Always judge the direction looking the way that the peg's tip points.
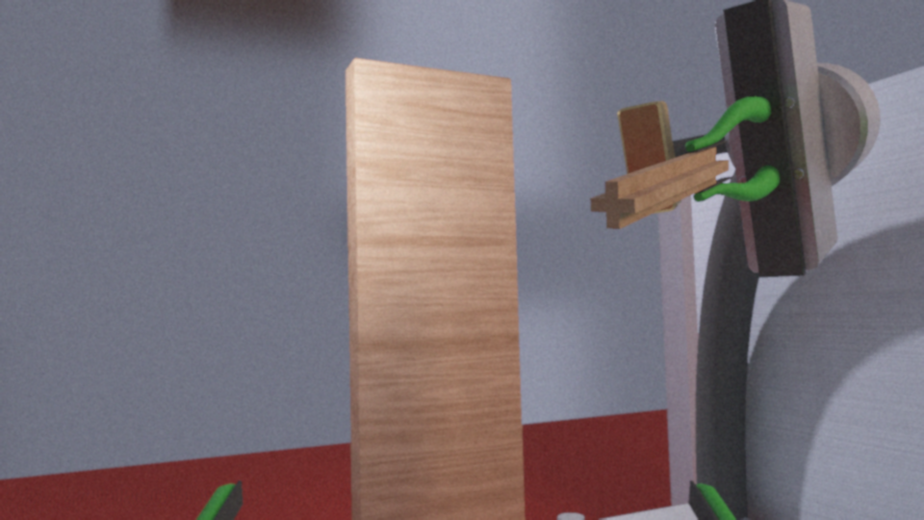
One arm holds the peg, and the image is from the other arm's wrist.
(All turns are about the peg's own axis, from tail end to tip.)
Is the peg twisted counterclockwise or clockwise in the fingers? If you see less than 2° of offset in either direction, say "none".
counterclockwise
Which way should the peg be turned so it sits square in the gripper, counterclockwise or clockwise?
clockwise
